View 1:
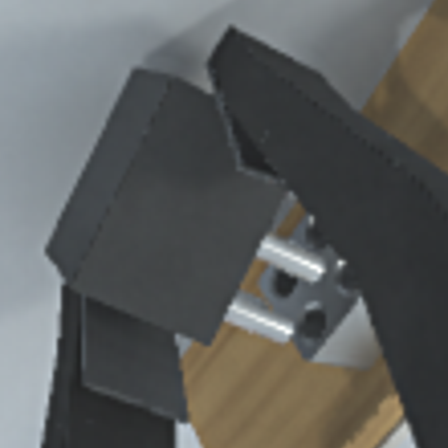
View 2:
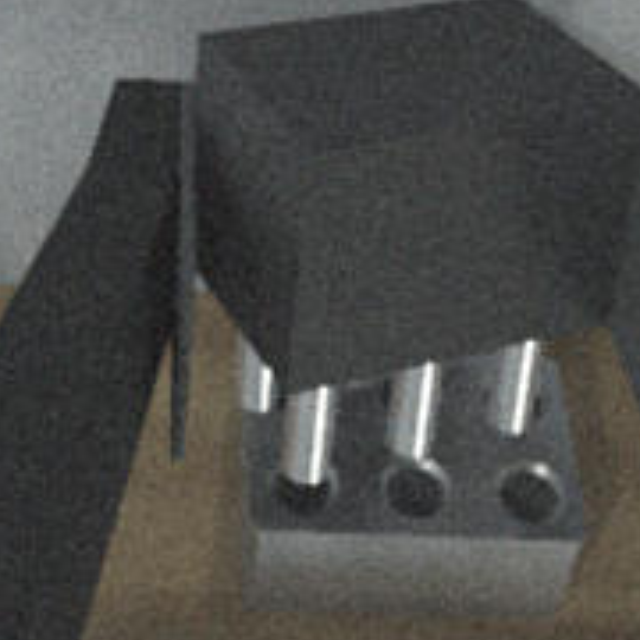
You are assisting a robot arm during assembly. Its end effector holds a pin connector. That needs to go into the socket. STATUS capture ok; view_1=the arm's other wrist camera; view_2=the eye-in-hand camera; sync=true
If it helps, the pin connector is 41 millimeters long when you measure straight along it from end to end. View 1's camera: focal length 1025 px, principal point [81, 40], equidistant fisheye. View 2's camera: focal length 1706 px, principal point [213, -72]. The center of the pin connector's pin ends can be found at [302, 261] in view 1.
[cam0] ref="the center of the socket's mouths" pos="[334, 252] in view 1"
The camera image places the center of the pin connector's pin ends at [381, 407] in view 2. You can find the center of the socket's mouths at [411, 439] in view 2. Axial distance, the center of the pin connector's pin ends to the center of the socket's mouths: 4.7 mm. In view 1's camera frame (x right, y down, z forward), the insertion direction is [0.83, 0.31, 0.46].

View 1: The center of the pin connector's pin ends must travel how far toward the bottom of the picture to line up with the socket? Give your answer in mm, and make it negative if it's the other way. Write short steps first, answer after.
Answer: Leading end at [302, 261], socket at [334, 252]
Gap along the axis ≈ 4.7 mm
Pushed straight in, it lands at [321, 266]
Its miss has a component of 16.9 px toward the bottom of the picture
Scale that way ≈ 5.52 px/mm
Offset = 16.9 / 5.52 = 3.1 mm
Answer: -3.1
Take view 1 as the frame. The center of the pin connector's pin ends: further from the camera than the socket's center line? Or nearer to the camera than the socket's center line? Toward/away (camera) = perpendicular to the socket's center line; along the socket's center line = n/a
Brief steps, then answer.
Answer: View 1: leading end at [302, 261], socket at [334, 252]
View 2: leading end at [381, 407], socket at [411, 439]
Let g be the gap along the axis, d the offset away from view 1's camera, and s the offset downward in view 1
s ≈ 3.1 mm
In view 1 it looks 5.0 mm out along the axis: 0.71 g + 0.7 d - 0.01 s = 5.0
In view 2 it looks -3.8 mm across the axis (right is positive): -0.72 d - 0.69 s = -3.8
Solving: g = 4.8 mm, d = 2.3 mm
Answer: further
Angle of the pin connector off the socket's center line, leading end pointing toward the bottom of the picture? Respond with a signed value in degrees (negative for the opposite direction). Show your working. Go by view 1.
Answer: Leading end at [302, 261]
30 mm back along its center line: [159, 196]
If it were straight, that would be at [171, 227]
The difference has a component of 27.8 px toward the top of the picture
At about 6.02 px/mm, that's 27.8 / 6.02 = 4.6 mm
Its back end leans asin(4.6 / 30) = 9° that way, so its leading end points toward the bottom of the picture
Answer: 9
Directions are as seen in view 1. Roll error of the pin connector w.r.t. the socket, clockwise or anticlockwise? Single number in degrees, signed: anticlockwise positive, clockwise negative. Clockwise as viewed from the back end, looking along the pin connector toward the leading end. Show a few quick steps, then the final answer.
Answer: Across its leading end, its midline runs from [268, 329] to [335, 193]
Matched to the socket, that would run from [261, 316] to [346, 203]
So it's rolled about 22° anticlockwise
Answer: 22
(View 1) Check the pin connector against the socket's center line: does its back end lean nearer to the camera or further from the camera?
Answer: further
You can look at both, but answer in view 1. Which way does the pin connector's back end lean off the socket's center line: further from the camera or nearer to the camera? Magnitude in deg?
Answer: further, 15 degrees
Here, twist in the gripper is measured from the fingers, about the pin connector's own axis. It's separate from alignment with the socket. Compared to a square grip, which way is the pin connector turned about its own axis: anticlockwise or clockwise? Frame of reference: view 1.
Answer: anticlockwise
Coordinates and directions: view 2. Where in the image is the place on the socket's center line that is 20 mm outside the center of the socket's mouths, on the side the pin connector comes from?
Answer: [438, 323]
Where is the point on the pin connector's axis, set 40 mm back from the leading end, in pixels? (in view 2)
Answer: [421, 71]
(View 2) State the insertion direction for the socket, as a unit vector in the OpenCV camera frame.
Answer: [-0.06, 0.77, 0.63]
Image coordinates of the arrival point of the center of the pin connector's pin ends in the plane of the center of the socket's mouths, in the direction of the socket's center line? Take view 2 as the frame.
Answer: [376, 433]
